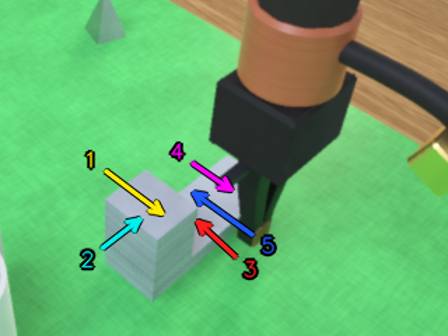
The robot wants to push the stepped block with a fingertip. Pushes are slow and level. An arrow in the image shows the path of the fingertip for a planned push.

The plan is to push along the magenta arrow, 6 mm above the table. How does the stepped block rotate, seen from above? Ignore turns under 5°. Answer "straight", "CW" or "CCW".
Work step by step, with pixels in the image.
The push goes from (193, 163) to (230, 189).
In the image, it goes mostly right.
The center of mass is at (171, 225). Projected to the push's height, it's at (170, 242).
The push's line passes above the center of mass.
Pushing right, above the center of mass, turns it clockwise.
Answer: CW
